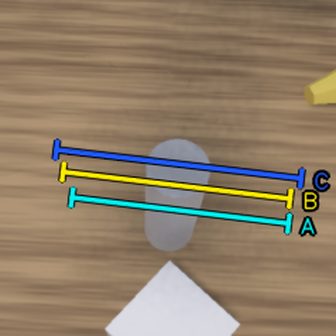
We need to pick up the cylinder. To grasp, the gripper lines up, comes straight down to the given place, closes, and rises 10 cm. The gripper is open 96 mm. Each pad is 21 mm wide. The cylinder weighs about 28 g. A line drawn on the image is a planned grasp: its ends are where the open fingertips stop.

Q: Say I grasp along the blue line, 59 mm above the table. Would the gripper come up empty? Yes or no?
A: No
